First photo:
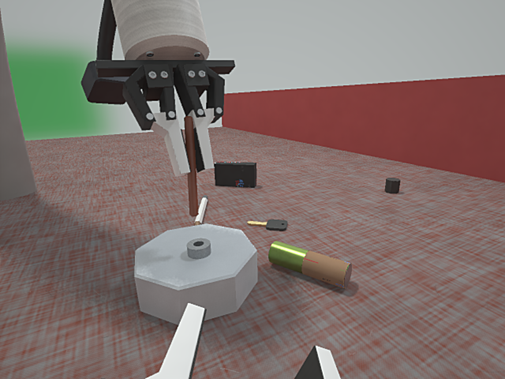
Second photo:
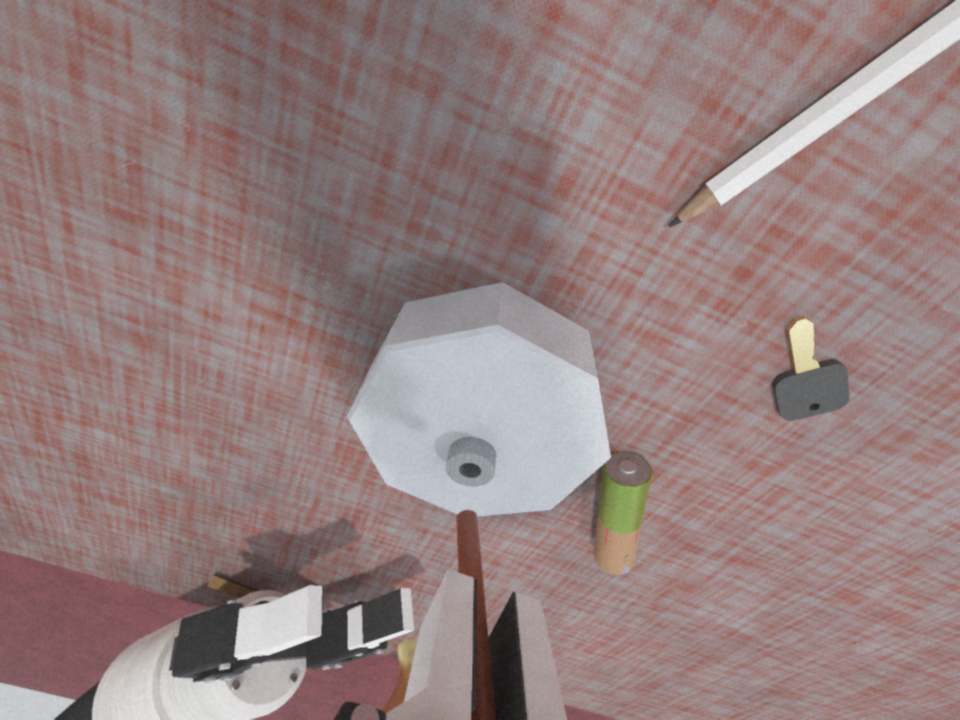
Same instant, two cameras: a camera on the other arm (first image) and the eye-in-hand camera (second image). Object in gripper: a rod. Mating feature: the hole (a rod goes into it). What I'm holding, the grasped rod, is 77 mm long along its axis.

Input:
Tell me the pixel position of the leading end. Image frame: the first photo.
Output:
(194, 216)
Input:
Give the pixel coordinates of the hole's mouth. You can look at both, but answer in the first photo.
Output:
(198, 243)
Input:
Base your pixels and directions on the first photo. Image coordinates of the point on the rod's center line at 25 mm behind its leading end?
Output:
(192, 184)
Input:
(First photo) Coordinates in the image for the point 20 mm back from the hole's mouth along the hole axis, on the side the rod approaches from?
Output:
(196, 220)
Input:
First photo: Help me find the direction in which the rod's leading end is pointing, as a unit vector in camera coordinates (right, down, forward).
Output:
[0.04, 1.00, 0.08]
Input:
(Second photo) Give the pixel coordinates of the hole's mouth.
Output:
(470, 470)
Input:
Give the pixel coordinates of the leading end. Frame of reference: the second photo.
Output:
(466, 515)
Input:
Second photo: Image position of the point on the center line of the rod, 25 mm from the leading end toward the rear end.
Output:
(471, 581)
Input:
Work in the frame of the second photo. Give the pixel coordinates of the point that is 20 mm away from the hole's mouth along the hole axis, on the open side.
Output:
(463, 516)
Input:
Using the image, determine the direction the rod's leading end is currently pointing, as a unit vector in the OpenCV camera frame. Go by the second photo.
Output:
[-0.07, -0.45, 0.89]
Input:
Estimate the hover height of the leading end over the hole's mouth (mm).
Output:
22 mm
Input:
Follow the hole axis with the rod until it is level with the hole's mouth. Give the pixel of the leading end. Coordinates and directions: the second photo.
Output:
(473, 463)
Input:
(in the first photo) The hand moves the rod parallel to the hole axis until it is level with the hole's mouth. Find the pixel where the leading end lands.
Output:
(196, 241)
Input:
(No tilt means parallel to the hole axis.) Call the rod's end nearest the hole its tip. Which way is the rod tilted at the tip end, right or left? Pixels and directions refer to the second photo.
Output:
Left
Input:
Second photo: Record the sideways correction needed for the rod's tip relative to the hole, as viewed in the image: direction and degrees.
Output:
Right, 8°
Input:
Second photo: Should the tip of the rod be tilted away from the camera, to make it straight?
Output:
No
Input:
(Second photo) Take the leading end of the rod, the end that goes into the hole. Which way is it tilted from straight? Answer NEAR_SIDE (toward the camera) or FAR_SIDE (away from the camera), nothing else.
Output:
FAR_SIDE
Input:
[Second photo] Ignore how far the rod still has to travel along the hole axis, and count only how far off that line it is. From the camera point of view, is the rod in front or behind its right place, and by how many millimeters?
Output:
In front, 4 mm
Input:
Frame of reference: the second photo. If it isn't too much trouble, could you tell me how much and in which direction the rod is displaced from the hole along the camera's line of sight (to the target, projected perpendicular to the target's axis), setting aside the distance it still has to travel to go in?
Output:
4 mm toward the camera
